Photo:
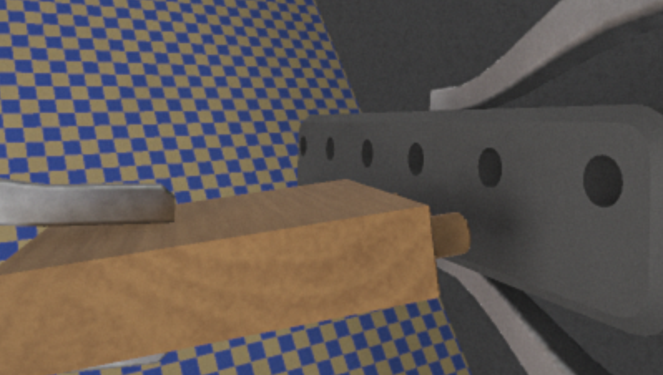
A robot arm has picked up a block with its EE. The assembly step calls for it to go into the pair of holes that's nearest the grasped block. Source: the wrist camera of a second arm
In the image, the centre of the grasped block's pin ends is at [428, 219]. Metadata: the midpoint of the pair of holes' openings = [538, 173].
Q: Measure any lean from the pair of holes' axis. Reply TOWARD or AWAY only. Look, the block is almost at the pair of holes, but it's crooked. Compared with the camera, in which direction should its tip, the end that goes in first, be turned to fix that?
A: AWAY
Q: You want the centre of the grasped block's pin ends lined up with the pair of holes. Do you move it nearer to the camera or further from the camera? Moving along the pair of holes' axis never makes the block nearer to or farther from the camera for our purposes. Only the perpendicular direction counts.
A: nearer
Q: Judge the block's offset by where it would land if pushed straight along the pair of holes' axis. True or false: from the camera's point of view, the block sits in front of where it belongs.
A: False
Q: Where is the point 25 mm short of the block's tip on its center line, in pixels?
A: [283, 243]
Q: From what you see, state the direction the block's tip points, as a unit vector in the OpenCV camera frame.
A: [0.97, -0.12, 0.23]
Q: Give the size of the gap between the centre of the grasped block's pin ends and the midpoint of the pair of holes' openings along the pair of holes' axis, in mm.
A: 13 mm
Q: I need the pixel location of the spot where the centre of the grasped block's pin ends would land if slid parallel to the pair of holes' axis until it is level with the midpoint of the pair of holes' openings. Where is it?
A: [492, 216]
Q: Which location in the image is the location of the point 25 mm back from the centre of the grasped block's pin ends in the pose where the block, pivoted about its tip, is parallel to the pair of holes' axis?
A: [286, 223]
